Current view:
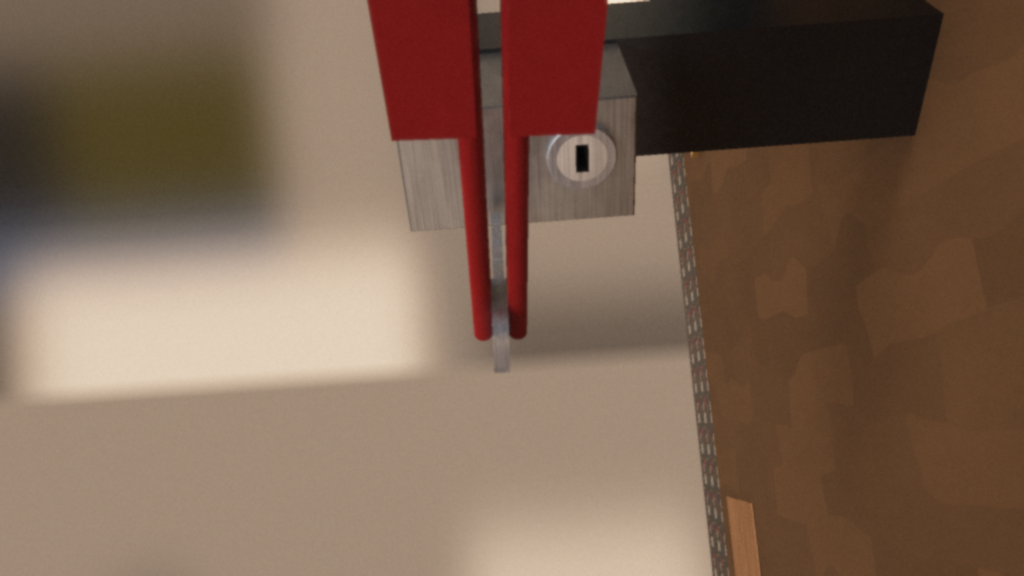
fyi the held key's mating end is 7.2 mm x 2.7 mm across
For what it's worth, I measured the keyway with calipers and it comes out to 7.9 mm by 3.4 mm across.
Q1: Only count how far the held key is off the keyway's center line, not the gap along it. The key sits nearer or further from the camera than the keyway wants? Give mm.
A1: Further, 13 mm.
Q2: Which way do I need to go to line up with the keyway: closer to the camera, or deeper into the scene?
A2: Closer to the camera.
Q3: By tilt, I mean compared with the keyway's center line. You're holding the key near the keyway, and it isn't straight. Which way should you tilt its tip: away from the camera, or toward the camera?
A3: away
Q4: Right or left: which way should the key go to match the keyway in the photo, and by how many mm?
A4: Right, 24 mm
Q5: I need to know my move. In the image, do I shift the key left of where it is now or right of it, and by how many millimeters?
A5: Right of it, 24 mm
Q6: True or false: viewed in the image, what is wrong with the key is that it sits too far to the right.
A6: False
